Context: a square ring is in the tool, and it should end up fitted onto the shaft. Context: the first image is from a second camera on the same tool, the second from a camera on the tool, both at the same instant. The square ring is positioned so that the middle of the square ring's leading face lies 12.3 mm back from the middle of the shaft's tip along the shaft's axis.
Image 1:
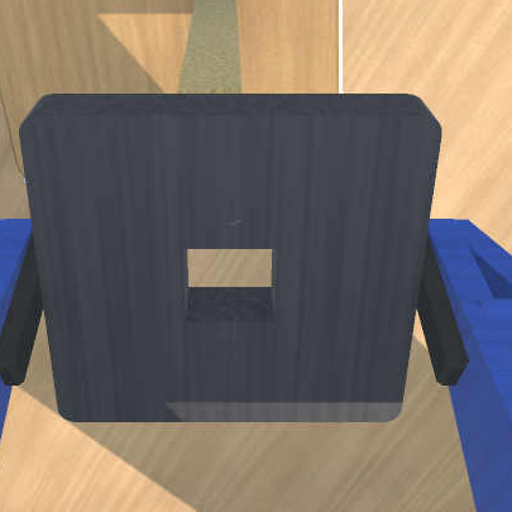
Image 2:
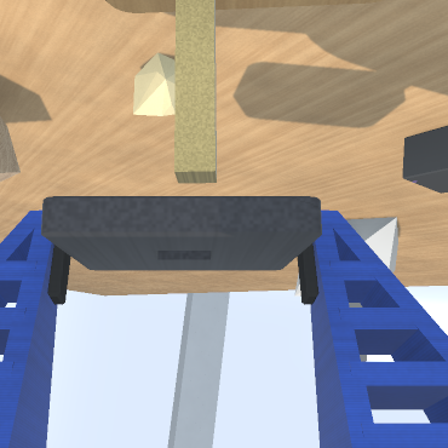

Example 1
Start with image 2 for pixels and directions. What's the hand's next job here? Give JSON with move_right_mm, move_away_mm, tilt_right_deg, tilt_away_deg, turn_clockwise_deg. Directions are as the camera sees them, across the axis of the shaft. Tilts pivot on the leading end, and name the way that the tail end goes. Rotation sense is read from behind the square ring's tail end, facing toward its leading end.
{"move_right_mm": 2.3, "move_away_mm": 11.0, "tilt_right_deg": 0, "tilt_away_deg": 0, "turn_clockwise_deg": -4}
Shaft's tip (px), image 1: [211, 118]
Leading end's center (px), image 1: [229, 253]
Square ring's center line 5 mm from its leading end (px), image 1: [230, 284]
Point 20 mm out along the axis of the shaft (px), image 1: [206, 212]
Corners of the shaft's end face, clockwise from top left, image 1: [177, 91], [241, 87], [245, 143], [183, 147]
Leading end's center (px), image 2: [183, 225]
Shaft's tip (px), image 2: [196, 177]
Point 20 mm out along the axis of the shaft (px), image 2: [196, 276]
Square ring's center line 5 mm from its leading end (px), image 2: [183, 253]
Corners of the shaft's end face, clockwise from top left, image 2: [174, 171], [215, 170], [216, 182], [178, 183]
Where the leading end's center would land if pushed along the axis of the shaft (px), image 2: [184, 159]
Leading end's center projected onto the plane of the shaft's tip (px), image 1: [229, 192]
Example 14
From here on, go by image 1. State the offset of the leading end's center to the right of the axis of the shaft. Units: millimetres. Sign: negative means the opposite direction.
+2.4
